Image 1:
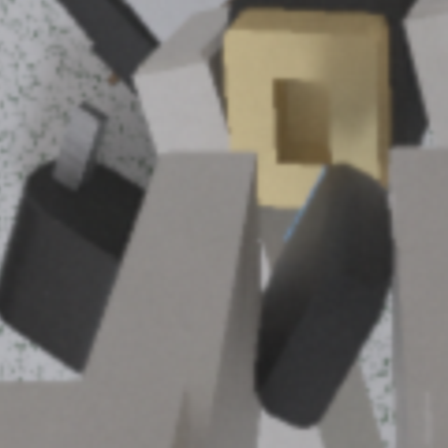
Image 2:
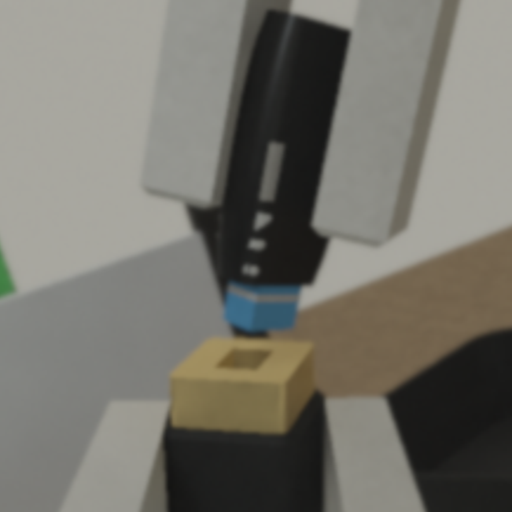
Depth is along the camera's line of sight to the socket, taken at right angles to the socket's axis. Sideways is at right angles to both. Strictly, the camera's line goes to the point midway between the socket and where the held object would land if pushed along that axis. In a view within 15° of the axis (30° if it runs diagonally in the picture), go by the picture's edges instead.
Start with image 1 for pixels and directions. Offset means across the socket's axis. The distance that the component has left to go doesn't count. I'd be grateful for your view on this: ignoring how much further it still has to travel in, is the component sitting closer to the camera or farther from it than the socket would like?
farther

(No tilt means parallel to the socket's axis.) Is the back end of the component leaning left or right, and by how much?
Right, 7°

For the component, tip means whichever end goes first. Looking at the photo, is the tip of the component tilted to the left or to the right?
To the left.

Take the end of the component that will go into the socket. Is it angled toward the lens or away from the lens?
Away from the lens

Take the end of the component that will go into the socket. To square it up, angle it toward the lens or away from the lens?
Toward the lens

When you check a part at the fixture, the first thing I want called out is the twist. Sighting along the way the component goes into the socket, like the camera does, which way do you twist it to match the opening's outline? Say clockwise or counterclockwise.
counterclockwise

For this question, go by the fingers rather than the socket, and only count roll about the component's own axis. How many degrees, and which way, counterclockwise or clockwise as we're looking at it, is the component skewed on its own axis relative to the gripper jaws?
29 degrees clockwise

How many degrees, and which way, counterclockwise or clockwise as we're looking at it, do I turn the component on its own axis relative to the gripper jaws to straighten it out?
29 degrees counterclockwise

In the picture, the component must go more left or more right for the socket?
More left

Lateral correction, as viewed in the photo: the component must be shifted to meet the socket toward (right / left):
Left

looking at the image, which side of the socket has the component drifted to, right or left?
right
